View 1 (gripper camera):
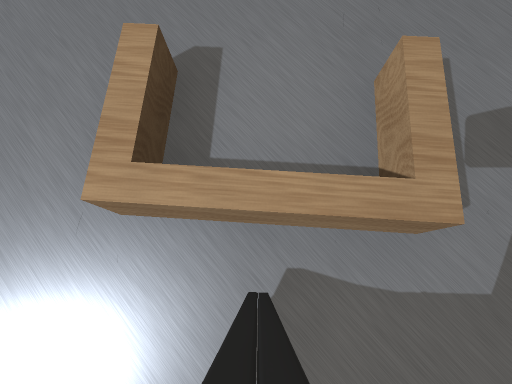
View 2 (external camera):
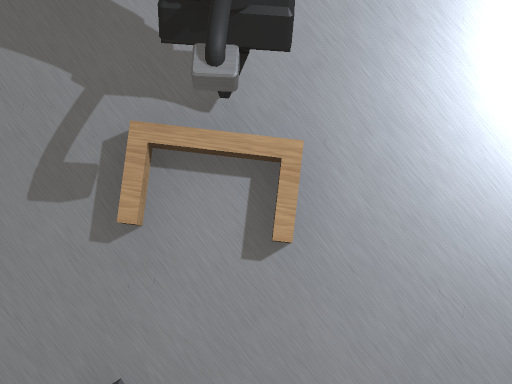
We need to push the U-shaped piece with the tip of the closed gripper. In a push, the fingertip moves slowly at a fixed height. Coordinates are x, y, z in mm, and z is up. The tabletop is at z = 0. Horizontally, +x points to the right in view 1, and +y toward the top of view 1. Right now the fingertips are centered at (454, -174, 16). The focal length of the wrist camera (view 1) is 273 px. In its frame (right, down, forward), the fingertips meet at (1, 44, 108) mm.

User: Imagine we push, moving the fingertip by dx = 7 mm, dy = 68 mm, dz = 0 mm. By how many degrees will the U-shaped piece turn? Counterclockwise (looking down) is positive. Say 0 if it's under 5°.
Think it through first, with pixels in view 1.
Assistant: The push goes from (257, 302) to (272, 144).
In view 1, it goes mostly up.
The center of mass is at (271, 156).
The push's line passes through the center of mass.
Pushing up, through the center of mass, slides it with almost no turn.
Answer: 0
